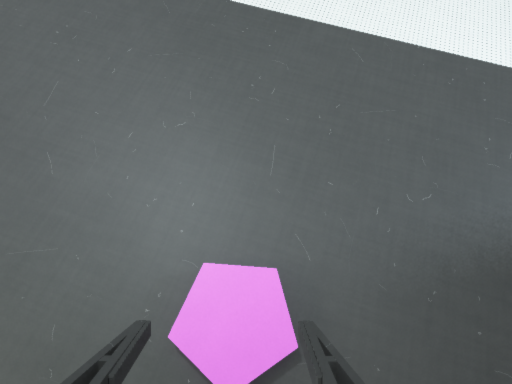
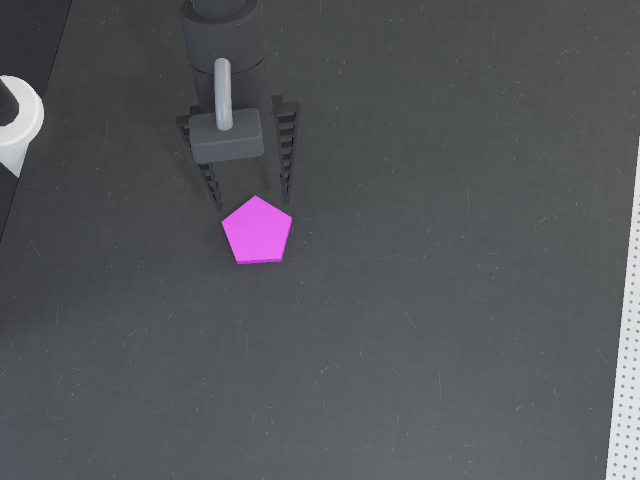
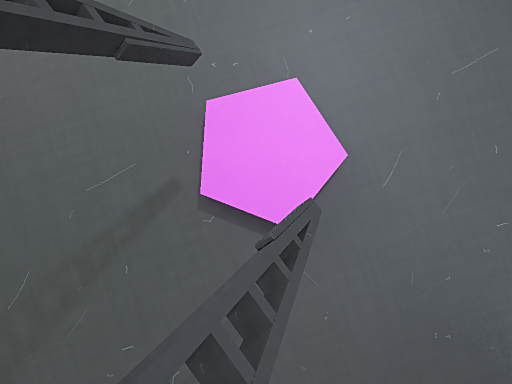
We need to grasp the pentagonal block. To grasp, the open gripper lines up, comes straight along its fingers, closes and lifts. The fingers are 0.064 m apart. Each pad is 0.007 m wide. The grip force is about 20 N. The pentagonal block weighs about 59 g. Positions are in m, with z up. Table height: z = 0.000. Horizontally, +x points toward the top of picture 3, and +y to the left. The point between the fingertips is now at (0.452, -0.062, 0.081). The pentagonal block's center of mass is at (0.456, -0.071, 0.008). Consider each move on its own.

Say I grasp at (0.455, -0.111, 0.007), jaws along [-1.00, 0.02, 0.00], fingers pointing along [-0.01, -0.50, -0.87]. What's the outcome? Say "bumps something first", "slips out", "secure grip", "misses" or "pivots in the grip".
slips out

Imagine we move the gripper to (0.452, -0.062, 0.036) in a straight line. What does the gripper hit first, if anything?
Nothing

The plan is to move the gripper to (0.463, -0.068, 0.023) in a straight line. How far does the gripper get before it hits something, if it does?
All the way
